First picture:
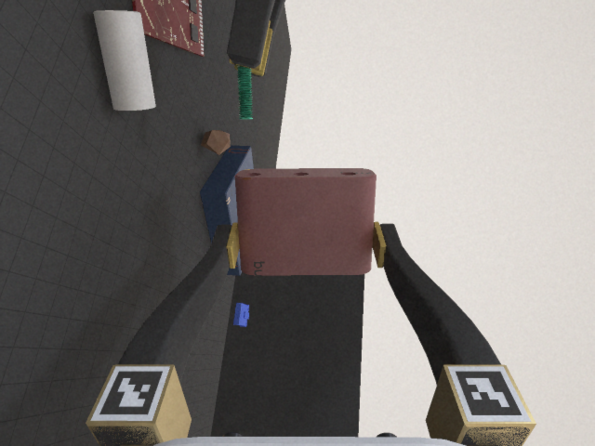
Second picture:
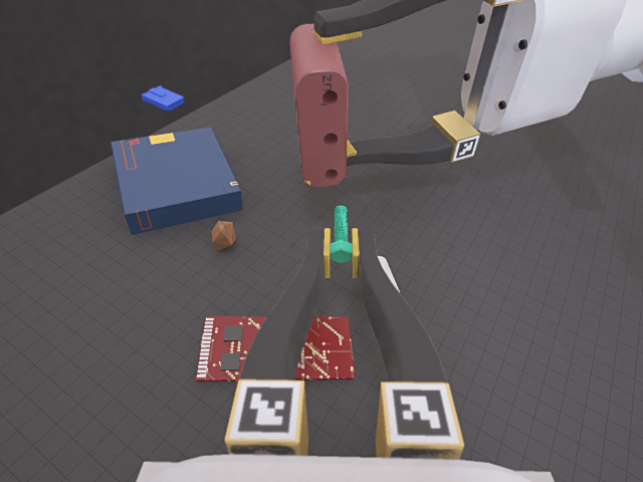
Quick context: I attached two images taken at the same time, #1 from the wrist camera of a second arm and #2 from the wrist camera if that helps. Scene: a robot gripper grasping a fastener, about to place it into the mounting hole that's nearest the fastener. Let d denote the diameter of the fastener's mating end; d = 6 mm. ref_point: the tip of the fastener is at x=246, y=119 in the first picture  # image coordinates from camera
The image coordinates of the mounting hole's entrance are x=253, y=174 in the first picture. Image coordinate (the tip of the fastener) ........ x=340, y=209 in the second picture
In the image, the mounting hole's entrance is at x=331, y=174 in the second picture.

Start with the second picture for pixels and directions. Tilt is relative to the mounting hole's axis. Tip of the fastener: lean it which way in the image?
Left
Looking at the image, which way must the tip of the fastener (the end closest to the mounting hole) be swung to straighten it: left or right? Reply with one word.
left
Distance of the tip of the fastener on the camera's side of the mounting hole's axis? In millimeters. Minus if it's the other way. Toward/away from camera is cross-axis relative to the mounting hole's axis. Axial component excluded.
-2
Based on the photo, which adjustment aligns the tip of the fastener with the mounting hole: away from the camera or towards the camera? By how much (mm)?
2 mm towards
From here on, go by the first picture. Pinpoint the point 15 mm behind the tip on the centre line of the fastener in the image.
x=244, y=81
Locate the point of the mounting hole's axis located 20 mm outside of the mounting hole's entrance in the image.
x=251, y=128
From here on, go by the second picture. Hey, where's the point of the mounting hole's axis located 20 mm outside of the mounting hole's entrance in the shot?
x=336, y=201
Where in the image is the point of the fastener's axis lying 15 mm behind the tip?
x=340, y=233
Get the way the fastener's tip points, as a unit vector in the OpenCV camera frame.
[0.03, -0.76, 0.65]
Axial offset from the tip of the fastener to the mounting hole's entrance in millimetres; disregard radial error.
24 mm
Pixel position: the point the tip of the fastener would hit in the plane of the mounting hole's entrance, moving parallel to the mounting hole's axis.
x=334, y=176
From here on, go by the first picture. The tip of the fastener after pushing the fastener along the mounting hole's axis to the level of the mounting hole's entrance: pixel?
x=248, y=175
